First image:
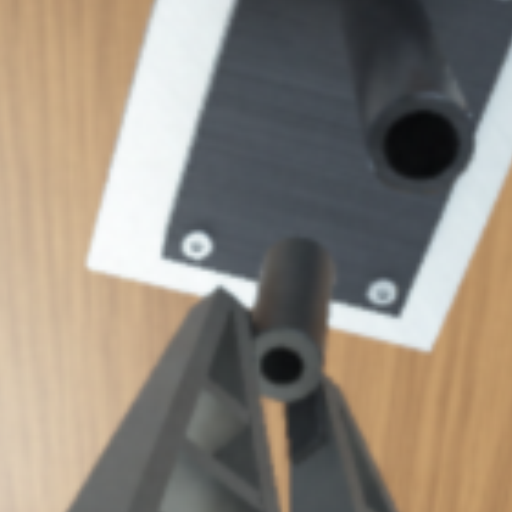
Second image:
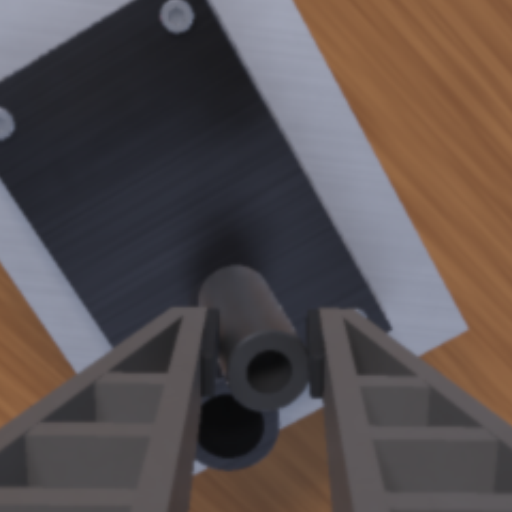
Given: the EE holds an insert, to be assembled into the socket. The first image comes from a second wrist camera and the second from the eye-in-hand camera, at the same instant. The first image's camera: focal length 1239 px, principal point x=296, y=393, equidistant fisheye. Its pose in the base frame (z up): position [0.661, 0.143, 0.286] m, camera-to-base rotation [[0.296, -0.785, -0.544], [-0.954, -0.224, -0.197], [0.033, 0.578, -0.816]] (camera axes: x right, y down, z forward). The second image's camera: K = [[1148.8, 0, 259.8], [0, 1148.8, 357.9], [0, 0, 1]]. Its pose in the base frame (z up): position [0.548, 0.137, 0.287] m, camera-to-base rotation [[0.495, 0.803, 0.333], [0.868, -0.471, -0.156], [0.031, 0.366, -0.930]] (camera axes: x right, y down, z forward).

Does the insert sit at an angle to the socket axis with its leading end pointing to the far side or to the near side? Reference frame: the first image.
far side
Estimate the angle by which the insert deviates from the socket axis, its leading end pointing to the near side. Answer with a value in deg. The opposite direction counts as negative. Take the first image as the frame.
-6
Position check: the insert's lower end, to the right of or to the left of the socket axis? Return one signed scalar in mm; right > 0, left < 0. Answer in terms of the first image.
-18.1
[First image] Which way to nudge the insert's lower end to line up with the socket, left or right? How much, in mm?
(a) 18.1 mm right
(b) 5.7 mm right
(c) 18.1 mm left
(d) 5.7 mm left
a
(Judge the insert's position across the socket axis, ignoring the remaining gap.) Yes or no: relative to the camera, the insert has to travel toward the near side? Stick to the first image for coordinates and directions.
Yes
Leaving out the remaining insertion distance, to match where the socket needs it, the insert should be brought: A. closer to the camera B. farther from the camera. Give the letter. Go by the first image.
A
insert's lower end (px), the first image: x=298, y=270
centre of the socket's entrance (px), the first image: x=421, y=145
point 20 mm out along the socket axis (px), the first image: x=442, y=217
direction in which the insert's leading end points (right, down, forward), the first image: [0.07, -0.50, 0.86]
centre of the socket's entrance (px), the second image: x=228, y=426
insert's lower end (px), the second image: x=234, y=301
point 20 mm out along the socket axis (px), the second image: x=229, y=494
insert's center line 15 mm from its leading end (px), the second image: x=253, y=340
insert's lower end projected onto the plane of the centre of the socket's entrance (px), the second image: x=234, y=282
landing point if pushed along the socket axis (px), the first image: x=296, y=241
